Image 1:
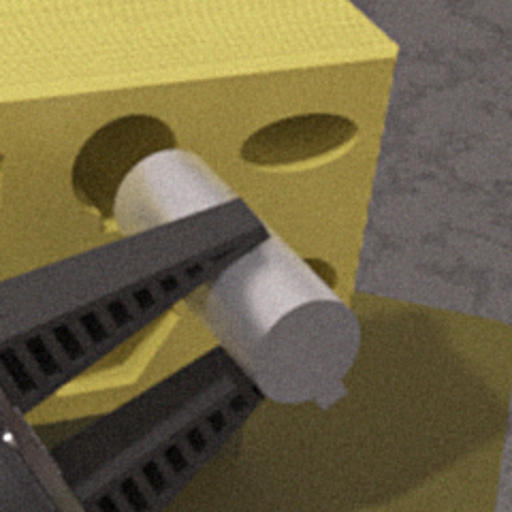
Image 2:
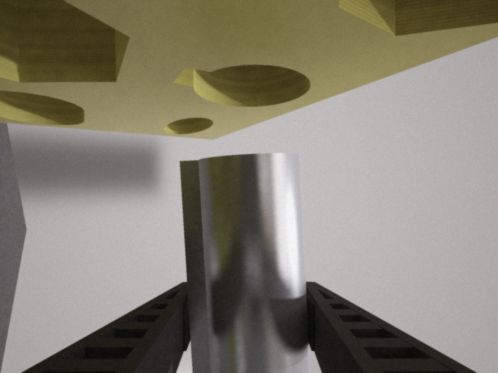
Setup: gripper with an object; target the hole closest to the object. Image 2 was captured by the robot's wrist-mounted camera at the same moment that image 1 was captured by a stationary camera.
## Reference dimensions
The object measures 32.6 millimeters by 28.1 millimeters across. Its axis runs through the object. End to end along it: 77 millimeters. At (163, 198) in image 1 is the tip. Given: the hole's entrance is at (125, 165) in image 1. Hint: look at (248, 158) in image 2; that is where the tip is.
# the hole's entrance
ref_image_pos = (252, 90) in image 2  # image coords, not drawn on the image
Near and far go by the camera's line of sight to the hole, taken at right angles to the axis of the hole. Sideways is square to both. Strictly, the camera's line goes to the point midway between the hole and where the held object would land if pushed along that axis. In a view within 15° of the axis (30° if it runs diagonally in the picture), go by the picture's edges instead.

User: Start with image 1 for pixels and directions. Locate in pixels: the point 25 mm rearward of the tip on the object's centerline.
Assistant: (207, 244)
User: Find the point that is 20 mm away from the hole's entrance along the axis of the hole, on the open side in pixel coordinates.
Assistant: (157, 204)
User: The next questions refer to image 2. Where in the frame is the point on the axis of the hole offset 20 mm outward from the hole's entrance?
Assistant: (253, 164)
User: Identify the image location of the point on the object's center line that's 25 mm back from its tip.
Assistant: (253, 246)
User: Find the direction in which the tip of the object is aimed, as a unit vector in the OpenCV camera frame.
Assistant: [-0.05, -1.00, -0.03]
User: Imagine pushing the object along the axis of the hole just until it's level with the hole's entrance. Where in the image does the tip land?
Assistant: (247, 93)
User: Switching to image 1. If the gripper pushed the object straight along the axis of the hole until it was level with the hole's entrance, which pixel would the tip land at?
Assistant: (134, 163)
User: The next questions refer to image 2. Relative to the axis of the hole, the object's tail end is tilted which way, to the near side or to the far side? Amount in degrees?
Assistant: far side, 1°
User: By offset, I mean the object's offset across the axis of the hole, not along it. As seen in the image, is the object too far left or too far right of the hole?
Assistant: Too far left
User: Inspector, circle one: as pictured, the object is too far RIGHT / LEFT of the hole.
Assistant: Left
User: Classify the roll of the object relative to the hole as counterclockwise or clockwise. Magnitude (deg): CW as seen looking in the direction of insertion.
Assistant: counterclockwise, 32°
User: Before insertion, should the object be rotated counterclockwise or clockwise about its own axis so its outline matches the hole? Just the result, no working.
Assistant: clockwise
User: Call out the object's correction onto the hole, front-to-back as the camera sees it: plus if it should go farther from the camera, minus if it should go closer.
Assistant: -2.3 mm
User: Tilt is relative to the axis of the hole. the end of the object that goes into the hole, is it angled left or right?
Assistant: left
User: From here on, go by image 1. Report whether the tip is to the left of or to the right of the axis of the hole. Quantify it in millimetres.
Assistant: right, 2.1 mm
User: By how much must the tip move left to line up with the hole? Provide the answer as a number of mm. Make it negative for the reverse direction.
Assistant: 2.1
